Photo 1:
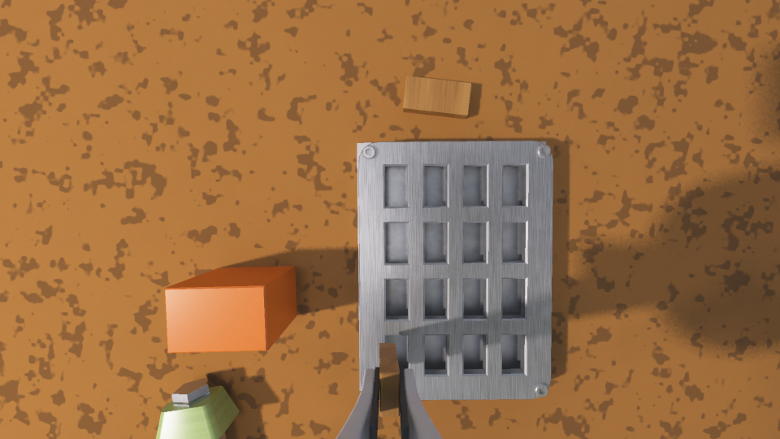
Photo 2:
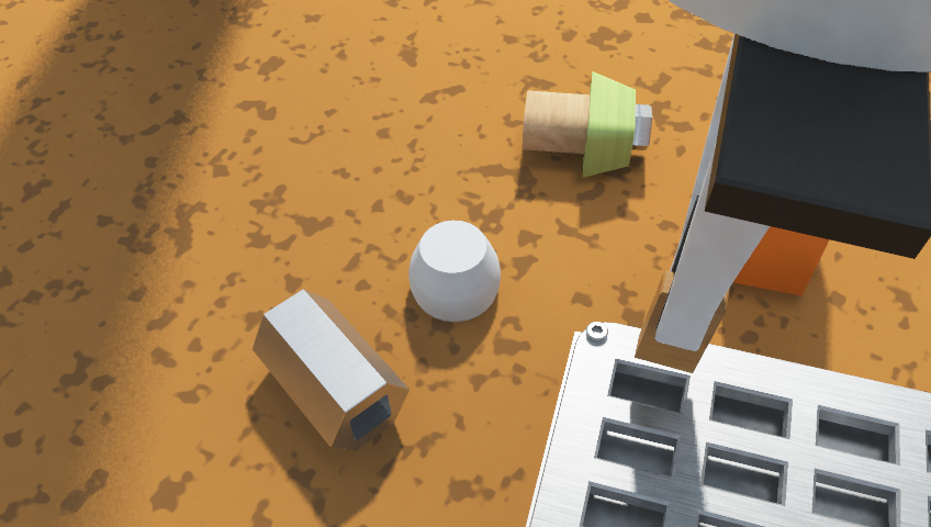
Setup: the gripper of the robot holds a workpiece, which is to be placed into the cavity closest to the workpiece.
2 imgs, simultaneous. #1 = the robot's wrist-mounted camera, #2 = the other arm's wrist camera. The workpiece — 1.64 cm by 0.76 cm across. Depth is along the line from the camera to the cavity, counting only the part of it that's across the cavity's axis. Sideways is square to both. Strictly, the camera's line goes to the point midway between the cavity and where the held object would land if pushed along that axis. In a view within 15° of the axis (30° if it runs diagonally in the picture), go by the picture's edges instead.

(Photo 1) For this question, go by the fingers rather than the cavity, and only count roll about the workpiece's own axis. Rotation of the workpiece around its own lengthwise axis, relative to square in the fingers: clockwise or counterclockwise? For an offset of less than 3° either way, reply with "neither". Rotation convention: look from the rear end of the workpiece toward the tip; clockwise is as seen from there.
neither
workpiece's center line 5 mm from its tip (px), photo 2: [669, 346]
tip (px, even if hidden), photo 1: [387, 360]
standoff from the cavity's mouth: 10 mm
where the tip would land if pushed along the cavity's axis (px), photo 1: [387, 351]
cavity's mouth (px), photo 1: [397, 355]
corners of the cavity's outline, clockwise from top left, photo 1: [386, 336], [408, 336], [408, 375], [386, 375]
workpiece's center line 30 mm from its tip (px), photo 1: [389, 390]

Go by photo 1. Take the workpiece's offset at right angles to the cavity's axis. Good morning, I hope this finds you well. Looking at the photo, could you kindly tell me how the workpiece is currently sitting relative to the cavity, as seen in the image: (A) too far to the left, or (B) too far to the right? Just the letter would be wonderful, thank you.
A
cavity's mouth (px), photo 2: [649, 385]
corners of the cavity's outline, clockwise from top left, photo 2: [617, 361], [687, 377], [682, 411], [610, 394]
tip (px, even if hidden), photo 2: [665, 355]
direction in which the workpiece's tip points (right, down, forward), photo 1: [-0.03, 0.03, 1.00]
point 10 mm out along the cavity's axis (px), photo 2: [654, 367]
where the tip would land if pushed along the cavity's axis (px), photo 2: [659, 372]
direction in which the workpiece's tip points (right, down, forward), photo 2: [-0.03, 0.57, 0.82]

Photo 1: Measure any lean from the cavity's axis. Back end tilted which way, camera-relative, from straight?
Toward the camera.

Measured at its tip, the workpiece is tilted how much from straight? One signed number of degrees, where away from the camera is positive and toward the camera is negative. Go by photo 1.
+4°

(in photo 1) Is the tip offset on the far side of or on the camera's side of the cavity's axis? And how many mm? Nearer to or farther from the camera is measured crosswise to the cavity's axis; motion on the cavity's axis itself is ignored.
camera's side, 2 mm

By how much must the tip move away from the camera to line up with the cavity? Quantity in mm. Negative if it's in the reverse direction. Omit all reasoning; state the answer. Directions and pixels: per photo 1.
2

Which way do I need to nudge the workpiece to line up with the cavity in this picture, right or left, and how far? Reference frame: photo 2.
Left, 2 mm

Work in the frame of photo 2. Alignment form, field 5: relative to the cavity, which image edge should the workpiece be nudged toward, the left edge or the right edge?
Left edge
